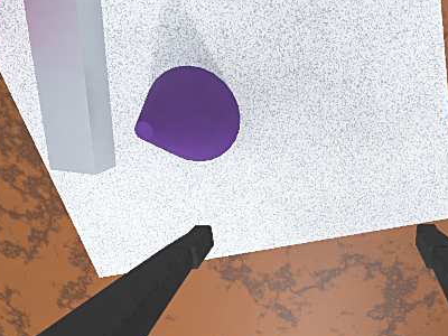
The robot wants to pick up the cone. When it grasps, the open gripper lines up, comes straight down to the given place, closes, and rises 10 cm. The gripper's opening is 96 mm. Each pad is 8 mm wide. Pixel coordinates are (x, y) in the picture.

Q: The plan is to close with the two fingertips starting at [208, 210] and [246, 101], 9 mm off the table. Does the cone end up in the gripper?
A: No.
